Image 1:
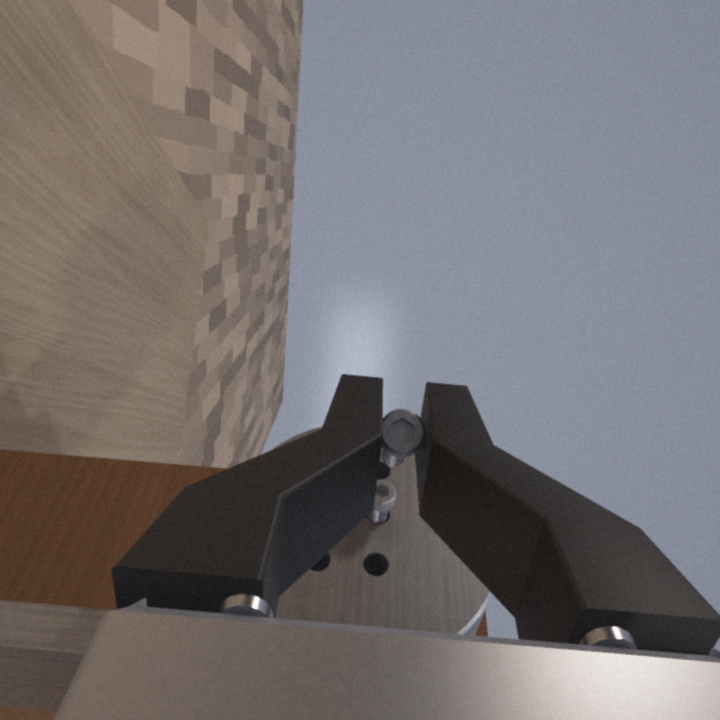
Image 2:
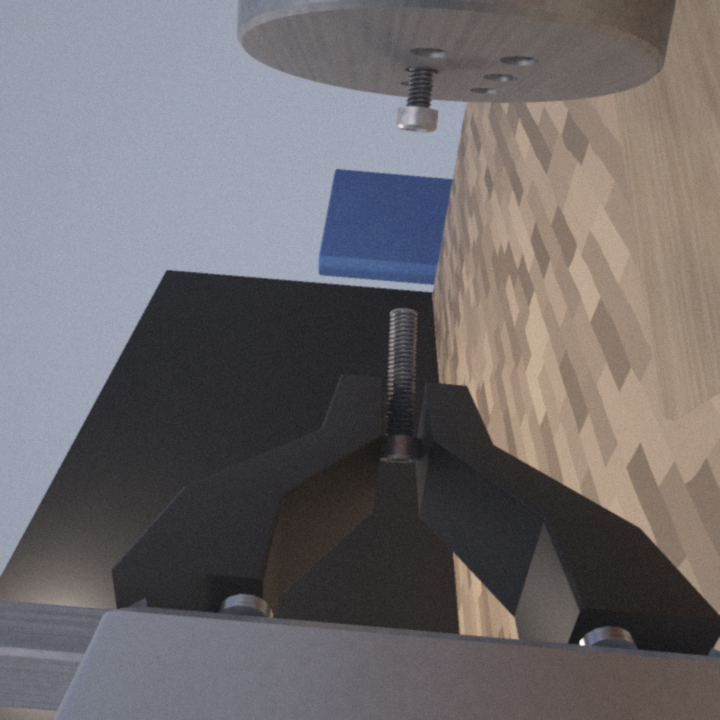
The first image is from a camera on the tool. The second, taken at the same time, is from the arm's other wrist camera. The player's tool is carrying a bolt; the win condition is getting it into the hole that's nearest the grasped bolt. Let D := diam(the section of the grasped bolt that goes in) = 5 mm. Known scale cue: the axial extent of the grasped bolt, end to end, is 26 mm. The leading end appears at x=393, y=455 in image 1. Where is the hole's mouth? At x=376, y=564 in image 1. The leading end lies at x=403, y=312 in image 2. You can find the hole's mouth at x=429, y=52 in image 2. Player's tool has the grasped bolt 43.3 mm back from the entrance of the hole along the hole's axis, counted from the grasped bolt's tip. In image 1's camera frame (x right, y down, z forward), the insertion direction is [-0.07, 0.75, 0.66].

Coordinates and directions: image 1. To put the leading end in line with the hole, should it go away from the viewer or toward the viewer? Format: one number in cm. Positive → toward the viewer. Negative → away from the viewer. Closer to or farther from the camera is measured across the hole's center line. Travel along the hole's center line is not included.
0.0

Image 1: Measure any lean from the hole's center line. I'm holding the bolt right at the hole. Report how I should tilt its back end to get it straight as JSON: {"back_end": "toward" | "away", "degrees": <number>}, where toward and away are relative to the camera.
{"back_end": "away", "degrees": 31}

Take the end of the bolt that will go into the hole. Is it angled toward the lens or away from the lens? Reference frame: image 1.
Away from the lens

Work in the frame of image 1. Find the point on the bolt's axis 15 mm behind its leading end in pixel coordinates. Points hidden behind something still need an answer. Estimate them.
x=397, y=442

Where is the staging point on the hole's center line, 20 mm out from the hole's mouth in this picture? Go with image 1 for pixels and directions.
x=383, y=519

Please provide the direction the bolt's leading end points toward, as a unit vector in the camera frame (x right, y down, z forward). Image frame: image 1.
[-0.01, 0.31, 0.95]

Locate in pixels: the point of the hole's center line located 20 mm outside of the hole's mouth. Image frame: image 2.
x=417, y=179

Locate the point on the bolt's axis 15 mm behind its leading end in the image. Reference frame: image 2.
x=401, y=393

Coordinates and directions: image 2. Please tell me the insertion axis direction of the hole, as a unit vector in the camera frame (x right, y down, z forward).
[0.08, -0.96, -0.25]

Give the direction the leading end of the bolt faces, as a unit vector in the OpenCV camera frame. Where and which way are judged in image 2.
[0.05, -0.96, 0.28]

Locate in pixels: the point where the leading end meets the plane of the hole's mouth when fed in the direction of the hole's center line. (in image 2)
x=430, y=52

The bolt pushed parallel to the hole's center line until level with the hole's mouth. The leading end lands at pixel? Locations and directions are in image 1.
x=375, y=564
